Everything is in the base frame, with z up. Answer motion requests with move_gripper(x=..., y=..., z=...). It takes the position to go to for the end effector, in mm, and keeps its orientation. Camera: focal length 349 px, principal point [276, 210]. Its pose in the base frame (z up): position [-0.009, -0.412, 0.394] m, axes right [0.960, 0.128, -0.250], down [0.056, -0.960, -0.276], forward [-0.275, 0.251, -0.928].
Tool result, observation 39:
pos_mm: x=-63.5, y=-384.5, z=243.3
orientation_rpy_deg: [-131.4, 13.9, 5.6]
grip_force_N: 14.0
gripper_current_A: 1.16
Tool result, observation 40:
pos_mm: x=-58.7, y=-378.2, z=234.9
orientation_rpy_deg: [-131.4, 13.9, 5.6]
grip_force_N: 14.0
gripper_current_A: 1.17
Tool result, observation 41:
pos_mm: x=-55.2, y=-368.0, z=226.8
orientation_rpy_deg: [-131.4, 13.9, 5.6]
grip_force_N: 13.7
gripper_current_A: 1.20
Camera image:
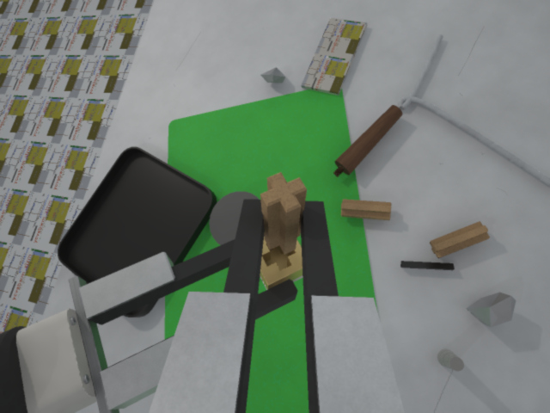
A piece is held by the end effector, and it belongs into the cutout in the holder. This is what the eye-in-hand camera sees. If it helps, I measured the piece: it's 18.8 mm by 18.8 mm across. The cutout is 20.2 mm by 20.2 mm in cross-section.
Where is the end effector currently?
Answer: x=-55.2, y=-368.0, z=226.8

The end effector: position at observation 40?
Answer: x=-58.7, y=-378.2, z=234.9
